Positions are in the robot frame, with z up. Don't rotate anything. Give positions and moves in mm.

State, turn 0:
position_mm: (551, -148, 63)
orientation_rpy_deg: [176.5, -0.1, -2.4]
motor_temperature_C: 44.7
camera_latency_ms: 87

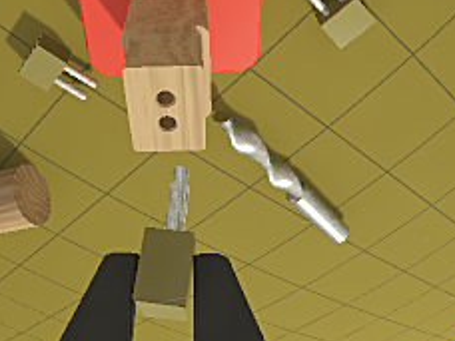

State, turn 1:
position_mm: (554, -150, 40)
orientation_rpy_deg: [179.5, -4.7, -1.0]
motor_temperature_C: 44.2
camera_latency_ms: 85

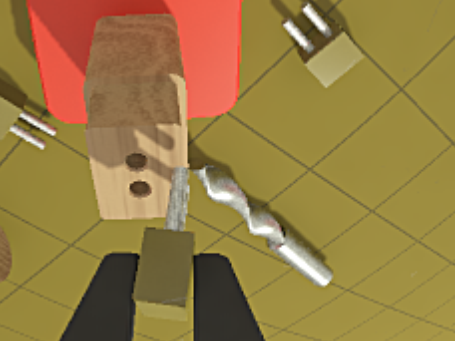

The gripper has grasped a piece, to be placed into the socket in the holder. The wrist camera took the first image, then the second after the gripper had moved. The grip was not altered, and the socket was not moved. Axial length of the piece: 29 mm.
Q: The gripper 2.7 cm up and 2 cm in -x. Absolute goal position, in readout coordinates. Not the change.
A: (534, -150, 67)

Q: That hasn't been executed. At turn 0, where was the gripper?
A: (551, -148, 63)

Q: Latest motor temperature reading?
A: 44.2 C
